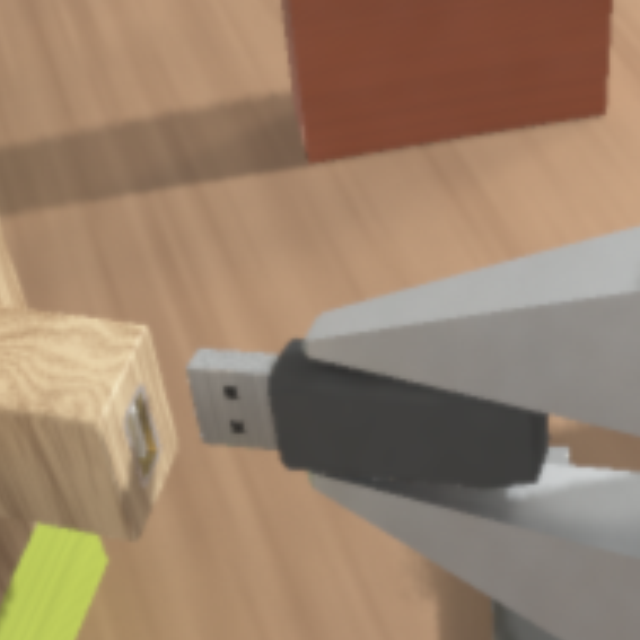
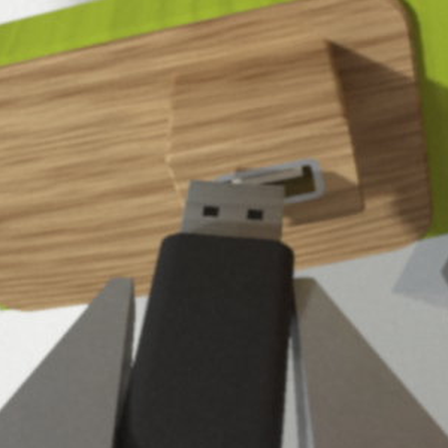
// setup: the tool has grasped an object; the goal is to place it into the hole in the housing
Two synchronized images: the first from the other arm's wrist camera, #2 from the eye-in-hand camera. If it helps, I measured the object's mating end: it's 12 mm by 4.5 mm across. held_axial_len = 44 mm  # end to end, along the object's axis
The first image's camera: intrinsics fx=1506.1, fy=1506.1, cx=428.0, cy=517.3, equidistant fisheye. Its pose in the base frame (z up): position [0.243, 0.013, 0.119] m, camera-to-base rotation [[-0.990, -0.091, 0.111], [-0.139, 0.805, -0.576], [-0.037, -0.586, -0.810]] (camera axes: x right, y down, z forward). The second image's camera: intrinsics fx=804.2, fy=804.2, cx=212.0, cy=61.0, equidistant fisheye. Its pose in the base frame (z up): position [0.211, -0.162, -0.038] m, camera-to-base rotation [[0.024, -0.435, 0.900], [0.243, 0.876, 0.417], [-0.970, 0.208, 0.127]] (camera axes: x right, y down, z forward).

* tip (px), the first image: (199, 396)
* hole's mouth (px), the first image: (142, 436)
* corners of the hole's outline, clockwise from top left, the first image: (140, 390), (157, 452), (144, 481), (126, 420)
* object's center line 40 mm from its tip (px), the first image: (505, 422)
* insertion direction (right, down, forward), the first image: [-0.97, -0.17, 0.17]
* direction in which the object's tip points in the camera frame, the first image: [-0.96, -0.10, 0.27]
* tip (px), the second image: (237, 194)
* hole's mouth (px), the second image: (268, 186)
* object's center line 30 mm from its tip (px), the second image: (208, 394)
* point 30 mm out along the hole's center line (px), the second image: (283, 363)
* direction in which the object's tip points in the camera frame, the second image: [0.12, -0.54, 0.83]
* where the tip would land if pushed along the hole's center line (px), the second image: (235, 162)
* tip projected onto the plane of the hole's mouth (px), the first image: (151, 388)

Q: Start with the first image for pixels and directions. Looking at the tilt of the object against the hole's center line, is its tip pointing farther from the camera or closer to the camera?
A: farther

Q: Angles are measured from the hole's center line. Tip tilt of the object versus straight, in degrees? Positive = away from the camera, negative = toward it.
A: +6°

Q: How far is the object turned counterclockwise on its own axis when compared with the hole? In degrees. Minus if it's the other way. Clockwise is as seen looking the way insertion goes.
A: -14

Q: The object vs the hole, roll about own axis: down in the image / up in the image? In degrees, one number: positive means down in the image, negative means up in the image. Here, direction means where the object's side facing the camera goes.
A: -14

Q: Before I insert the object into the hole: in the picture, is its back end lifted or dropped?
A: Lifted

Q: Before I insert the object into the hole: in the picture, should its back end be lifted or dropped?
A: Dropped

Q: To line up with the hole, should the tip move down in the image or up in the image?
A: down

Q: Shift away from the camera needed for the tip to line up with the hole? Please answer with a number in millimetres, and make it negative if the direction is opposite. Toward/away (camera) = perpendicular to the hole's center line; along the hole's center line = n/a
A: -0.5

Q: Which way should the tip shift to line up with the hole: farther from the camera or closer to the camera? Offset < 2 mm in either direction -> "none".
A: none

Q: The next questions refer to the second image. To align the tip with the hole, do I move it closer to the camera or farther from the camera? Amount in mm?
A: farther, 4.7 mm

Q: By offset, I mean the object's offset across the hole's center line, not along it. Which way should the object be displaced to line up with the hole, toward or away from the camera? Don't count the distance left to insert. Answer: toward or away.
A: away
